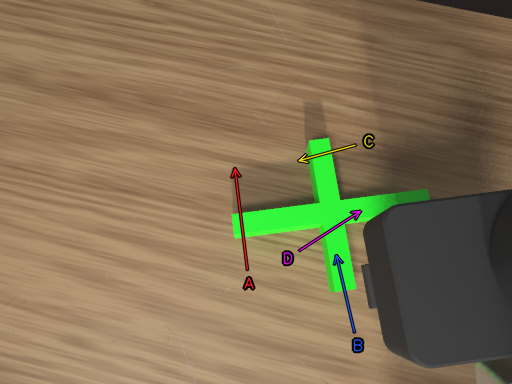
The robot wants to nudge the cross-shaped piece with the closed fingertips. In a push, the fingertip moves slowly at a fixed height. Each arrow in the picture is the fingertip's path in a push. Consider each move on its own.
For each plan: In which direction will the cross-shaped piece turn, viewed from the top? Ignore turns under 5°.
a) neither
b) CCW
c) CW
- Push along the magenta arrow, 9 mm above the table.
b
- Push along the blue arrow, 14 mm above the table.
a
